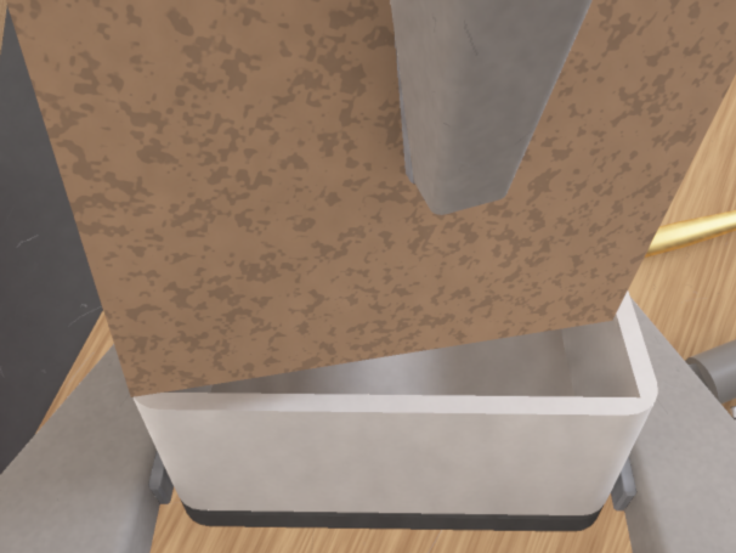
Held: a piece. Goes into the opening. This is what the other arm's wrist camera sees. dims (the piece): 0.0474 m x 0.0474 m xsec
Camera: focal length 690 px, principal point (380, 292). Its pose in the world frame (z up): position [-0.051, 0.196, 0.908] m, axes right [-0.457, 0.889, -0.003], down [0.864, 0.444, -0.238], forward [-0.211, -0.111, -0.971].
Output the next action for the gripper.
Tilt the piece's tail end 5° left, pivoting on its leading end. Turn it 16° clockwise, as seen from its tail end. Move the piece 6.5 mm right. Then push it straight in.

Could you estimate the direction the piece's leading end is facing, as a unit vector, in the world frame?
[0.47, 0.15, -0.87]

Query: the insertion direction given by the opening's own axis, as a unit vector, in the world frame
[0.44, 0.23, -0.87]

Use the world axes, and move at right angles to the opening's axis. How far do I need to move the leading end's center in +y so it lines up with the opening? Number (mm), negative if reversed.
5.8

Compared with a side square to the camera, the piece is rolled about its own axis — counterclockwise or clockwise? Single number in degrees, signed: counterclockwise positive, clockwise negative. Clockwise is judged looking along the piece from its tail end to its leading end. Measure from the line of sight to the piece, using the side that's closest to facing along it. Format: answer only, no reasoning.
14

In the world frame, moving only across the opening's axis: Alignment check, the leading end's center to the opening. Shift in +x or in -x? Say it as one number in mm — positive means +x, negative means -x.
-2.9

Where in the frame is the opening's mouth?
(393, 230)

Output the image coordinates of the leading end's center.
(338, 201)

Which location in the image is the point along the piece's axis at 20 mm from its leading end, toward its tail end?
(346, 39)

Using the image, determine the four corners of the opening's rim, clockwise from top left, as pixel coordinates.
(229, 119), (560, 121), (640, 397), (145, 392)

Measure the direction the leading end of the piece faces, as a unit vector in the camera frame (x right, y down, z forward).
[-0.08, 0.68, 0.73]

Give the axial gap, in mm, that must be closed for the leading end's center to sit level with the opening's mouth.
4.6 mm

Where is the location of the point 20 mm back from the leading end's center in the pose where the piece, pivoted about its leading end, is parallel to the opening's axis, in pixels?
(327, 38)

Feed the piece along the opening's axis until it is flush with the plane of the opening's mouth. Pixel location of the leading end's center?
(340, 230)

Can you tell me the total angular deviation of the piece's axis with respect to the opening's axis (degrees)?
5°
